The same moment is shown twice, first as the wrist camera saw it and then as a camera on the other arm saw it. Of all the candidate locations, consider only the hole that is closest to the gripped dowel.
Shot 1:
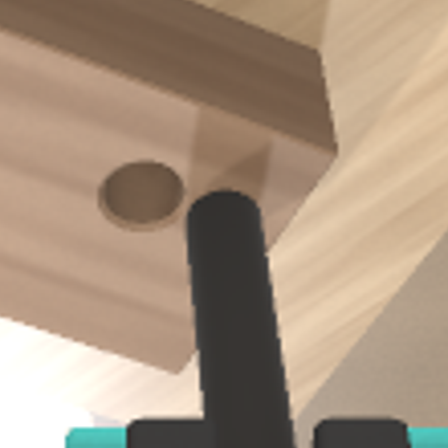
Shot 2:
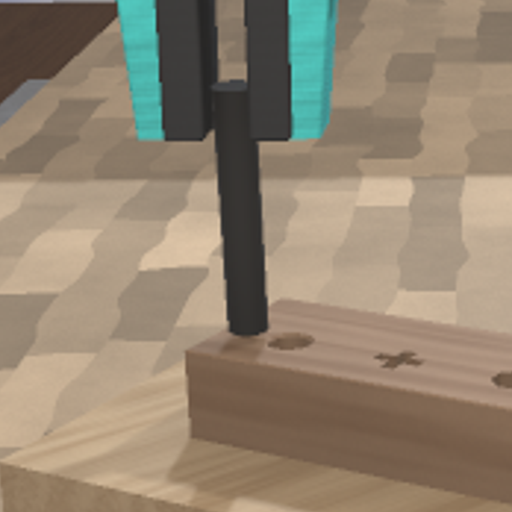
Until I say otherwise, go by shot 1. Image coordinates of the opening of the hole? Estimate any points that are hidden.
[144, 196]
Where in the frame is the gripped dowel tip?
[223, 220]
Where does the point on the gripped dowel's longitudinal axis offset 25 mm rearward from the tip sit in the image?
[245, 399]
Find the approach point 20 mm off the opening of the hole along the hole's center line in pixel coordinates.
[152, 342]
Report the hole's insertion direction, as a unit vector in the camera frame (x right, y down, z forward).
[0.00, -0.68, 0.73]
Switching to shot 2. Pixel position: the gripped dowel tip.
[248, 328]
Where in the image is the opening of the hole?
[289, 341]
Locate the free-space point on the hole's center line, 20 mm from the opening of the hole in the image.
[284, 232]
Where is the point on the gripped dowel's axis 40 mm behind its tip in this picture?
[234, 107]
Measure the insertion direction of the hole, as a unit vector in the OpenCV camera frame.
[0.04, 0.88, 0.46]
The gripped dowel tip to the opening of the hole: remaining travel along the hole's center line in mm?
1.8 mm
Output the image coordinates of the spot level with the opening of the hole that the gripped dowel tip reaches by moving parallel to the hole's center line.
[248, 338]
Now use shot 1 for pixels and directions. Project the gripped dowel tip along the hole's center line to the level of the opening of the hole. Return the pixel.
[221, 208]
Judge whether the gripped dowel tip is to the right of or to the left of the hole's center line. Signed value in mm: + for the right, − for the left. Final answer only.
7.4
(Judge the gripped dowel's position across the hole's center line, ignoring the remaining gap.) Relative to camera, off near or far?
Far
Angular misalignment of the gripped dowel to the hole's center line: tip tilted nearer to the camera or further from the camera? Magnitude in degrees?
Further, 3°
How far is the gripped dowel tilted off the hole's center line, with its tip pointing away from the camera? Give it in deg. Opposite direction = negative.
3
